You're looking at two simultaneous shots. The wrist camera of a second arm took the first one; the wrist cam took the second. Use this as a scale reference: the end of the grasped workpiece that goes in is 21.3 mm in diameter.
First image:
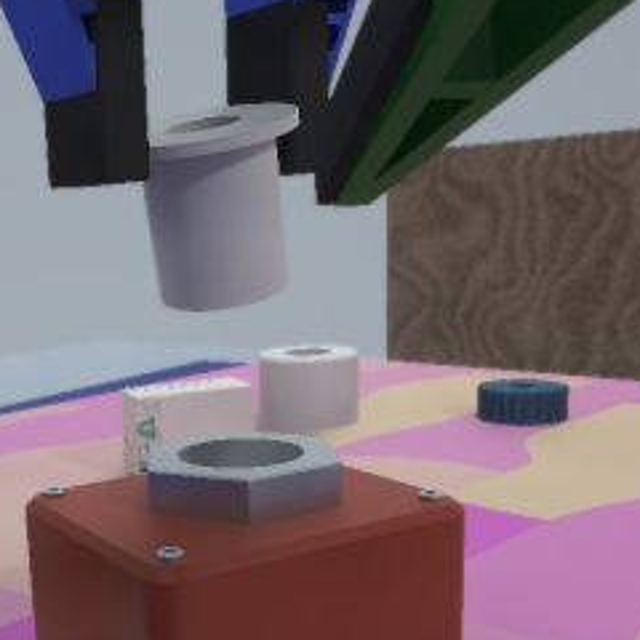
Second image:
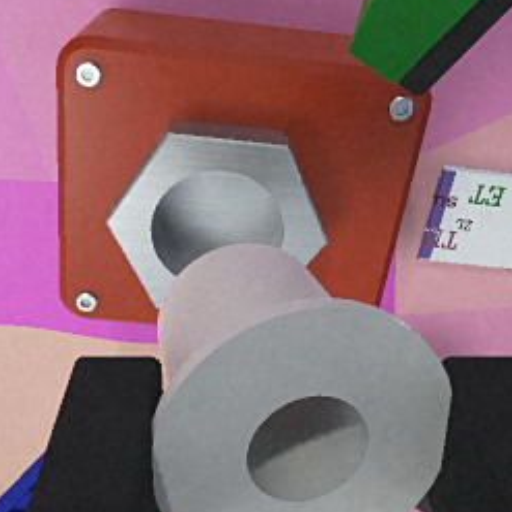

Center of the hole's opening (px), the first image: [240, 452]
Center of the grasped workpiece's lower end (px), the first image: [224, 288]
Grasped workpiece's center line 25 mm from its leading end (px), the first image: [204, 134]
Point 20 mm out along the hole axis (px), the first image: [236, 338]
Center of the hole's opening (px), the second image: [217, 233]
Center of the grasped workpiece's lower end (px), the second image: [241, 322]
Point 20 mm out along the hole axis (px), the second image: [215, 296]
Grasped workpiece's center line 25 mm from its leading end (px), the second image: [303, 440]
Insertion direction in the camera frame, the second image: [0.00, -0.49, 0.87]
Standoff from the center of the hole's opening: 29 mm
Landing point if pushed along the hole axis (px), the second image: [238, 225]
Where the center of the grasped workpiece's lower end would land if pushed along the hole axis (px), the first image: [230, 457]
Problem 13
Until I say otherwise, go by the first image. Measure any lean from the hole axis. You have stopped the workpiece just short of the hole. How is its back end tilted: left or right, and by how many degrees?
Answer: Left, 5°
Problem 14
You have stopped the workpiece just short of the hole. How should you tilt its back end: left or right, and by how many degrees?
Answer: Right, 5°
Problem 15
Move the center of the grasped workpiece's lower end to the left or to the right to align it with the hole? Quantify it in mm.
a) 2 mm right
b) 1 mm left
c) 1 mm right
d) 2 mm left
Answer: a
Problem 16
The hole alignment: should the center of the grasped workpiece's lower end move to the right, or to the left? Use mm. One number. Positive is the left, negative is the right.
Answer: -2
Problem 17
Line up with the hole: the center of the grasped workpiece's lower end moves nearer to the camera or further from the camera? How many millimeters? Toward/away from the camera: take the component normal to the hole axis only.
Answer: Further, 3 mm
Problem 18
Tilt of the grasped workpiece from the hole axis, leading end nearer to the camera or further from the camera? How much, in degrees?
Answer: Further, 13°
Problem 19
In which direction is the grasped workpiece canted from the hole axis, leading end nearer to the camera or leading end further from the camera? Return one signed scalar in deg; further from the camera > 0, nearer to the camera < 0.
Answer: +13
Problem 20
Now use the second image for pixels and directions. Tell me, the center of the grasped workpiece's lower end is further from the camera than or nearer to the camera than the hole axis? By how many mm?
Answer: Nearer, 1 mm
